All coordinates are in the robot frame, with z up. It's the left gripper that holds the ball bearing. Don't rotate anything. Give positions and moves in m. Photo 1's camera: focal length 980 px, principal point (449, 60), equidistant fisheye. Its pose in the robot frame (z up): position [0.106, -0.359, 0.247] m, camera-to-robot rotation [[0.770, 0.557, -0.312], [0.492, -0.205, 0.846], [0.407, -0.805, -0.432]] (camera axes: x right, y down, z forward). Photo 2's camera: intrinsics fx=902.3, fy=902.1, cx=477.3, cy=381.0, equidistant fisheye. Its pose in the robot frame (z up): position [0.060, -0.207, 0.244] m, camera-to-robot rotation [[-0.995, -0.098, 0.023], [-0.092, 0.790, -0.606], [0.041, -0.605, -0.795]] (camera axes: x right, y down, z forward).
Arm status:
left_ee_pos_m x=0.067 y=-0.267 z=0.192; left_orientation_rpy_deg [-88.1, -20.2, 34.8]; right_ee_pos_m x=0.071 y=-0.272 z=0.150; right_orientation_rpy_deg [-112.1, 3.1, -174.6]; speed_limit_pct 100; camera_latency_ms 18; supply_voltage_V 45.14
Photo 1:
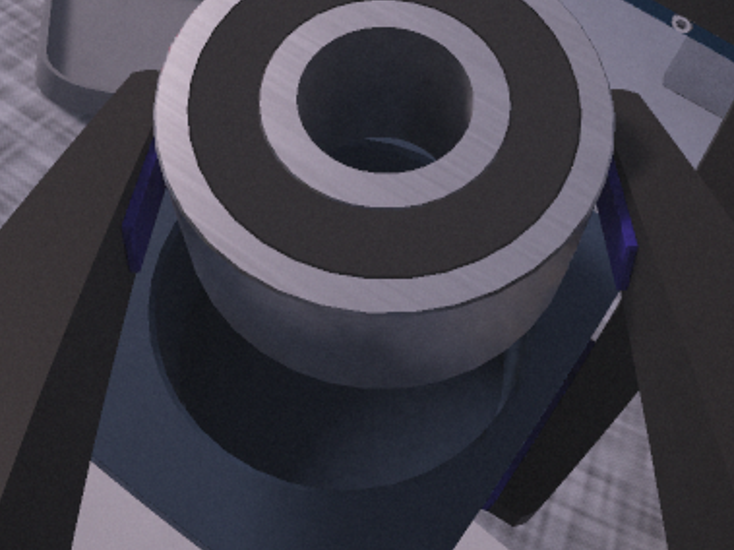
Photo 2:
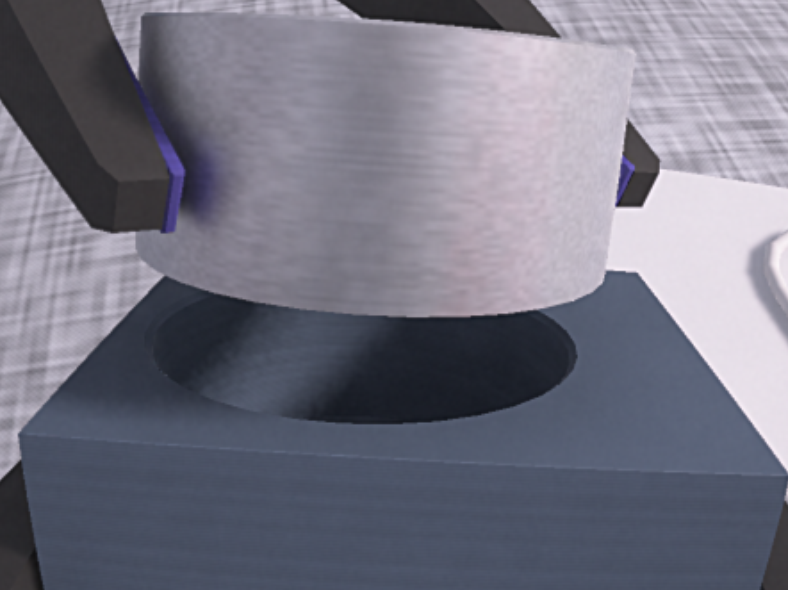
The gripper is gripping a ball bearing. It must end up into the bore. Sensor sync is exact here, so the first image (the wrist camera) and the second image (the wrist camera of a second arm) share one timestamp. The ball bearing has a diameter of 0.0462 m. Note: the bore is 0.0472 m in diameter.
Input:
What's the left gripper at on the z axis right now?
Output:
0.192
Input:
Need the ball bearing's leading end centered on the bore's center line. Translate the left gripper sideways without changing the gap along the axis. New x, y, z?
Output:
x=0.069 y=-0.275 z=0.188
